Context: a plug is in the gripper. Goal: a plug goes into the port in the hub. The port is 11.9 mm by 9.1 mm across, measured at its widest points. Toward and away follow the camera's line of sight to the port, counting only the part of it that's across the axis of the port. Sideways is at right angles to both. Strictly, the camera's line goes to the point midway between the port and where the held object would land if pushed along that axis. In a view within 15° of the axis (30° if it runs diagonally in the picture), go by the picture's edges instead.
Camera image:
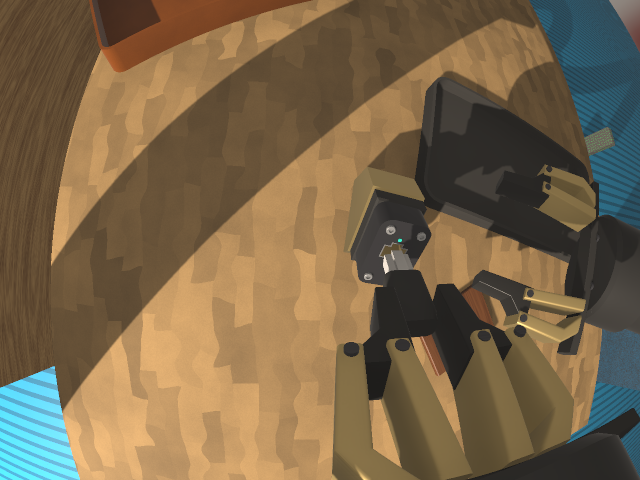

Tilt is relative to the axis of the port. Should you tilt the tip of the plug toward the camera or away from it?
toward

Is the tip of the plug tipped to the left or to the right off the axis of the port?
Left

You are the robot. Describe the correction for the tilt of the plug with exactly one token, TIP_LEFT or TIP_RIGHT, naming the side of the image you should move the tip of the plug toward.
TIP_RIGHT

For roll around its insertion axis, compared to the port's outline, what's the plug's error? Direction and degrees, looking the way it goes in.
Counterclockwise 14°

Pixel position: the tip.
(395, 259)

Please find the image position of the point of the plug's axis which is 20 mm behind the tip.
(404, 286)

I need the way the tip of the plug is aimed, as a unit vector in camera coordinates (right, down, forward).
[-0.02, -0.55, 0.83]

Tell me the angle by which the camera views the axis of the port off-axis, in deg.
43

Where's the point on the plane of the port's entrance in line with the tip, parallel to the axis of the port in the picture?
(393, 252)
